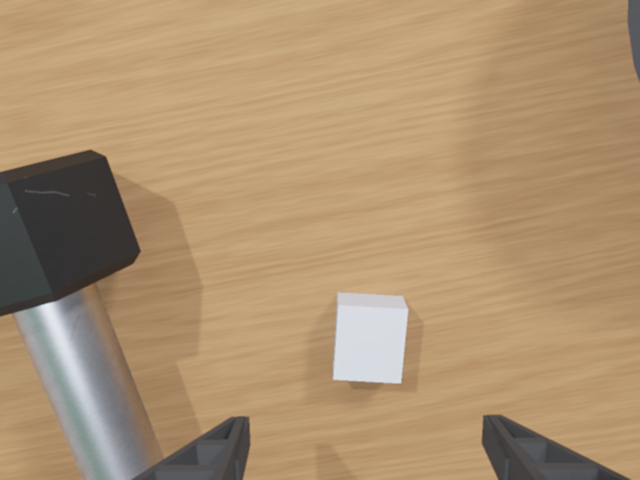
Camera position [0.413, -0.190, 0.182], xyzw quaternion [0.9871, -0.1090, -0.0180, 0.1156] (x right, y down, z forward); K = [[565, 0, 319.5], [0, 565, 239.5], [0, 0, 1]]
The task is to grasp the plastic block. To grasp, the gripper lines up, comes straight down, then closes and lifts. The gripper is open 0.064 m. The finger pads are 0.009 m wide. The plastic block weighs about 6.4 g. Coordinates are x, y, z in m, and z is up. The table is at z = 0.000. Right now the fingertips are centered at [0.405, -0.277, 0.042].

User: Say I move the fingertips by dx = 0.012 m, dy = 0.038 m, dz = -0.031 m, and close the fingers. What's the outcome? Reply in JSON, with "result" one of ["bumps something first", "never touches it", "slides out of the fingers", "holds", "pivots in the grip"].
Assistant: {"result": "never touches it"}
